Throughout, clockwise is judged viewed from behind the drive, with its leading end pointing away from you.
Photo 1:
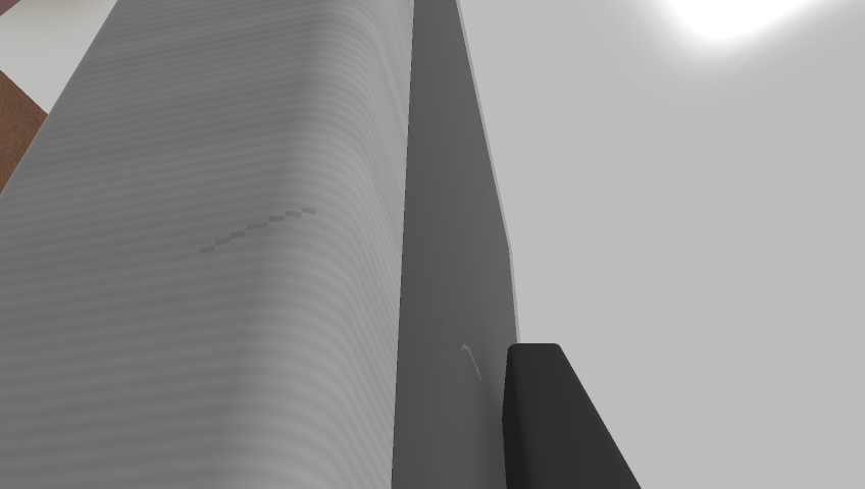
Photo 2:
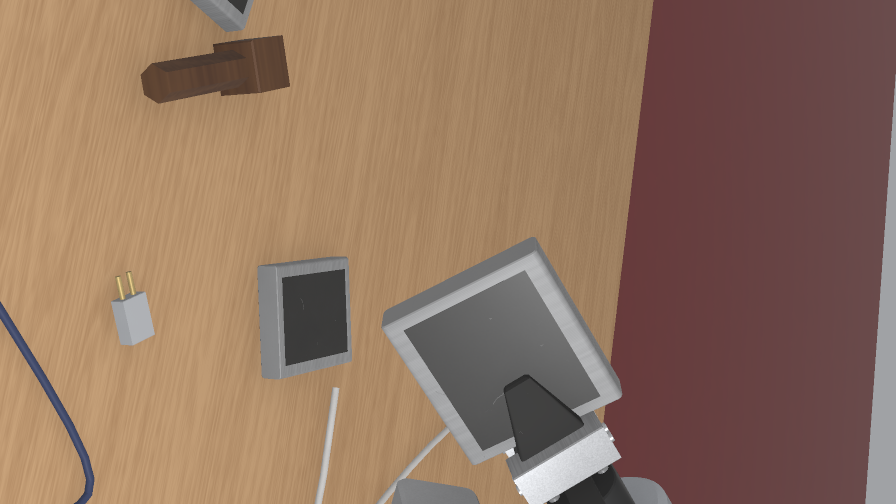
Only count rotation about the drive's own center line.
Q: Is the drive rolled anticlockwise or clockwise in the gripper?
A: anticlockwise
